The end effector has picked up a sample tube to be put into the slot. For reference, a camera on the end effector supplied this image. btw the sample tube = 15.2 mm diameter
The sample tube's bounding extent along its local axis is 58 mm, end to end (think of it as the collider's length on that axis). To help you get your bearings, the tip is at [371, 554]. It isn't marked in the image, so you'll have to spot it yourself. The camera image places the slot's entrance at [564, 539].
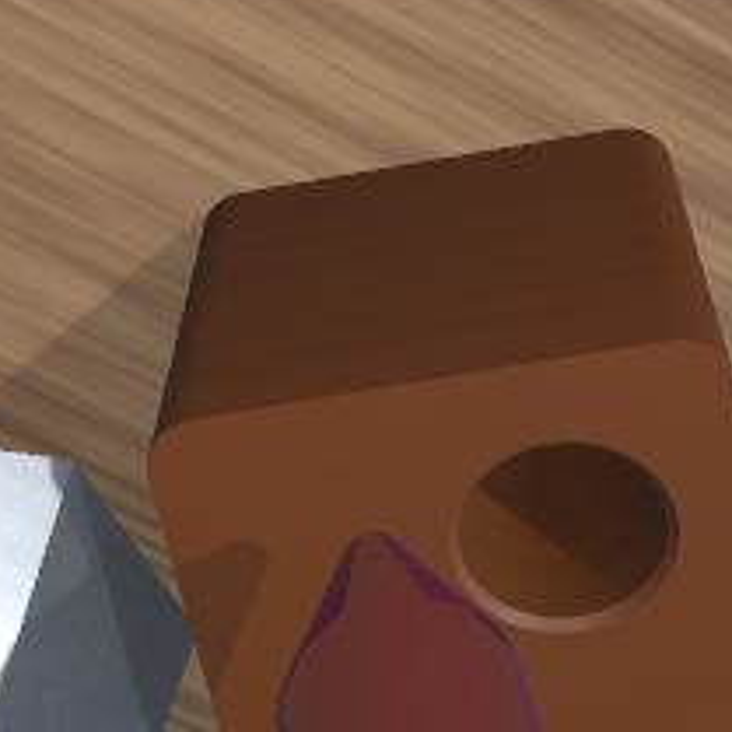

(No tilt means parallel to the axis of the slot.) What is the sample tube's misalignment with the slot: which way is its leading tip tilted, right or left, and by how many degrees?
Left, 9 degrees
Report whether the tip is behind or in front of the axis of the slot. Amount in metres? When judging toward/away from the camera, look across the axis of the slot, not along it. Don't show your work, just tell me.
In front, 0.0080 m
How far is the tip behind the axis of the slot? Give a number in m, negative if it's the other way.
-0.0080
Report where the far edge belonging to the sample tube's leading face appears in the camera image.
[373, 578]
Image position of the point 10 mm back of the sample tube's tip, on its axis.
[393, 662]
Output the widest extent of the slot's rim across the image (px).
211 px
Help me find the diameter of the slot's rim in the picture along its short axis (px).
173 px
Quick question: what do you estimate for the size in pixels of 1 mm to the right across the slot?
13.5
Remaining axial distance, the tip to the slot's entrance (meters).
0.0105 m
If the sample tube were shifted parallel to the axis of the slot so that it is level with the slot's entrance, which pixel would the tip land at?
[375, 456]
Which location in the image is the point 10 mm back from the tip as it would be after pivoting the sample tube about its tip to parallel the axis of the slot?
[366, 667]
